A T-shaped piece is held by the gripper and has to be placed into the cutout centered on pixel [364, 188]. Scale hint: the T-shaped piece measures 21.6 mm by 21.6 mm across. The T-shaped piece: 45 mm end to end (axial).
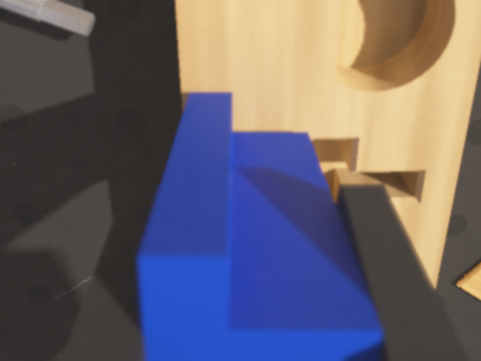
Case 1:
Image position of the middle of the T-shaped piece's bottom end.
[249, 146]

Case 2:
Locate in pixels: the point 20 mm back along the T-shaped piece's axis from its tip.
[252, 206]

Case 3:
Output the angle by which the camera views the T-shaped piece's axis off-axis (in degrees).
25

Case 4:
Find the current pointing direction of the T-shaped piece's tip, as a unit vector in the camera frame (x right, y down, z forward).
[0.02, -0.27, 0.96]

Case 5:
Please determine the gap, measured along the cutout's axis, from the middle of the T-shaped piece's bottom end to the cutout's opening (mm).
3

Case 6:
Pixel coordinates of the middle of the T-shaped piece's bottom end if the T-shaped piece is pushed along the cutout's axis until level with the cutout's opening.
[248, 139]

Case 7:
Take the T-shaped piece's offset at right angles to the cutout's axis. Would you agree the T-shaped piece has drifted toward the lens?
Yes

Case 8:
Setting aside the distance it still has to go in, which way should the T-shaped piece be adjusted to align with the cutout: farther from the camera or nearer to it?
Farther

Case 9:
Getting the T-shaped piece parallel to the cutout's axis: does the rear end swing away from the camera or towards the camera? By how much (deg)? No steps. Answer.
6° away

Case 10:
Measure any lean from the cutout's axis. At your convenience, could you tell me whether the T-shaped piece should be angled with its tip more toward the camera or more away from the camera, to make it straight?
Toward

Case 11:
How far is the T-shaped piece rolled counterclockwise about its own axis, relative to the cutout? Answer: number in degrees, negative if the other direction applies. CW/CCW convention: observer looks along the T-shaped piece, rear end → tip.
-1

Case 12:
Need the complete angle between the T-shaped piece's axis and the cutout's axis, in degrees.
6

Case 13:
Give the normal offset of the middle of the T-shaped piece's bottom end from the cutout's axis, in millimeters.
26
